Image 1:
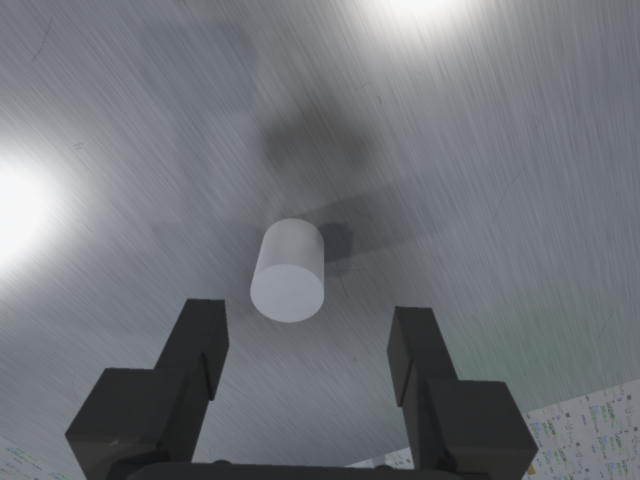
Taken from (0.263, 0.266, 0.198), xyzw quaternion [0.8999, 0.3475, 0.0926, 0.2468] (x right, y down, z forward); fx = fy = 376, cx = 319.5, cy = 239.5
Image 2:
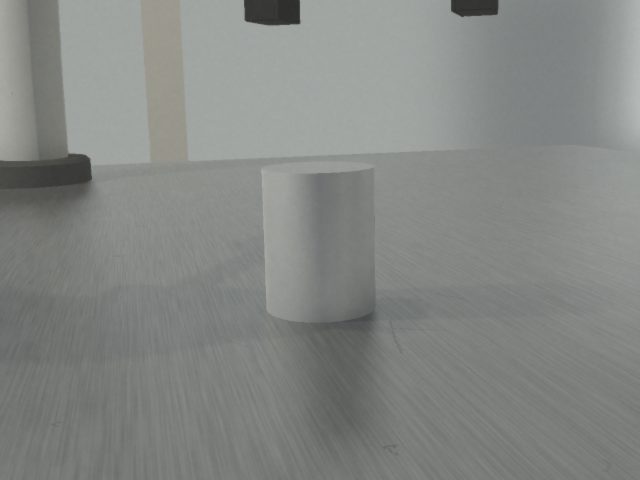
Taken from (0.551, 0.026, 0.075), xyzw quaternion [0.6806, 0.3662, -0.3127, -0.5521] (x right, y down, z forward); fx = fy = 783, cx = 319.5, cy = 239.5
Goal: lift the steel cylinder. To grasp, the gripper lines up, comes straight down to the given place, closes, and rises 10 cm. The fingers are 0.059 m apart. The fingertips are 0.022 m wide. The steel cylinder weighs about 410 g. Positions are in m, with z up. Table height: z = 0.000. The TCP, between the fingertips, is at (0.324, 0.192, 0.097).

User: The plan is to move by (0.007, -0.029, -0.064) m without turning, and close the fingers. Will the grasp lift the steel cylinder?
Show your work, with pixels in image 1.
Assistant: Open fingertips: (233, 276) and (342, 280)
Their height above the table: 0.033 m
Way in: clear.
The fingers overlap it by 0.015 m from their tips.
Width at the pads: 0.037 m
Once gripped, the pads press on it head-on.
Weight: about 410 g
Center of mass: (290, 267), 0.001 m horizontally from the middle of where it's gripped
The pads can hold that.
Answer: Yes
